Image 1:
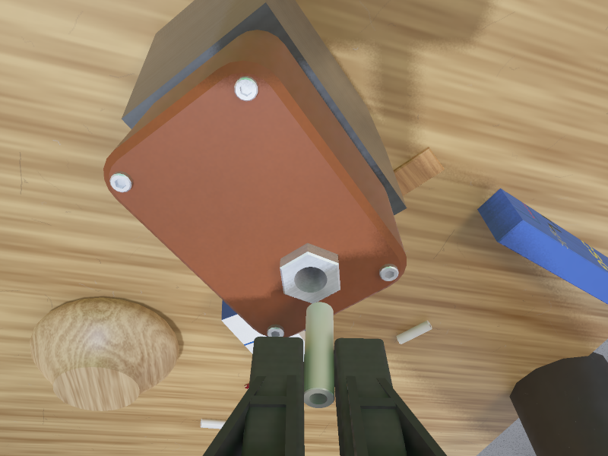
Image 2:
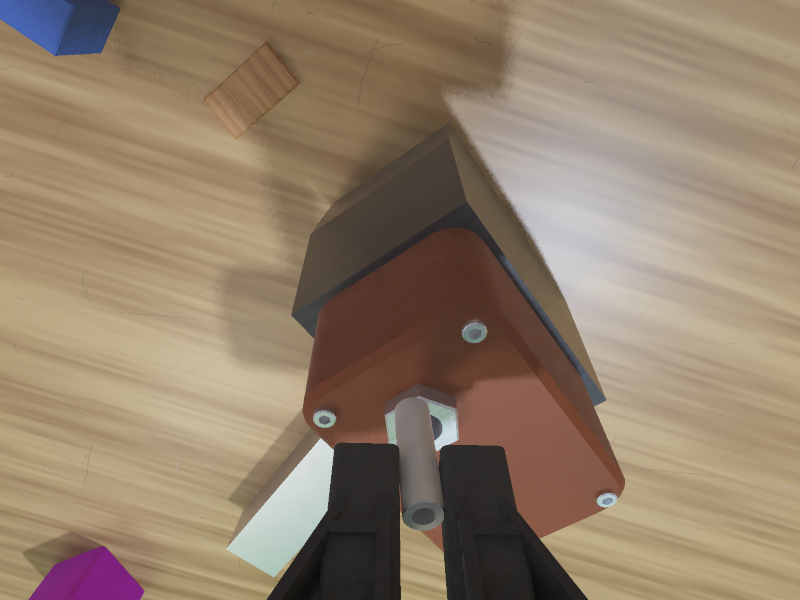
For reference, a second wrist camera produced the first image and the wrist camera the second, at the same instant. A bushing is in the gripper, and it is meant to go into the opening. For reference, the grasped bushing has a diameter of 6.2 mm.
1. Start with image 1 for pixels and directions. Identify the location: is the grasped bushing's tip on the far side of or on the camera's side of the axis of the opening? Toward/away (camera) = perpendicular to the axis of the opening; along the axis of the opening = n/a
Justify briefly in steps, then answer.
Image 1: tip at x=319, y=312, opening at x=310, y=280
Image 2: tip at x=411, y=411, opening at x=422, y=429
Let g be the gap along the axis, d the offset away from image 1's camera, and s the offset to the right in image 1
s ≈ 1.9 mm
In image 1 it looks 7.3 mm out along the axis: 0.63 g + 0.78 d - 0.01 s = 7.3
In image 2 it looks -3.1 mm out along the axis: 0.69 g - 0.73 d - 0.03 s = -3.1
Solving: g = 3.0 mm, d = 7.0 mm
=> far side
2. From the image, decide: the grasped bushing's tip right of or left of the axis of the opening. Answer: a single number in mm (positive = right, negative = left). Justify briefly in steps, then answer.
Tip at x=319, y=312, opening at x=310, y=280
Gap along the axis ≈ 3.0 mm
Pushed straight in, it lands at x=319, y=303
Its miss has a component of 8.1 px right
Scale that way ≈ 4.35 px/mm
Offset = 8.1 / 4.35 = 1.9 mm
=> +1.9
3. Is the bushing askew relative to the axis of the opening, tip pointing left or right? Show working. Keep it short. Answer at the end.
Tip at x=319, y=312
20 mm back along its center line: x=318, y=385
If it were straight, that would be at x=322, y=383
The difference has a component of 4.1 px left
At about 5.18 px/mm, that's 4.1 / 5.18 = 0.8 mm
Its back end leans asin(0.8 / 20) = 2° that way, so its tip points right
=> right
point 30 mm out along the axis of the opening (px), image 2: x=433, y=576
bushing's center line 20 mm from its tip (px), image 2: x=422, y=500
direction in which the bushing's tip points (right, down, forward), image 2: [-0.06, -0.49, 0.87]
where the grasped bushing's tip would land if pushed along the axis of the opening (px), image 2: x=411, y=400
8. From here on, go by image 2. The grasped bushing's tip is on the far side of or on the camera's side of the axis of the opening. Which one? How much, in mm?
camera's side, 7.1 mm
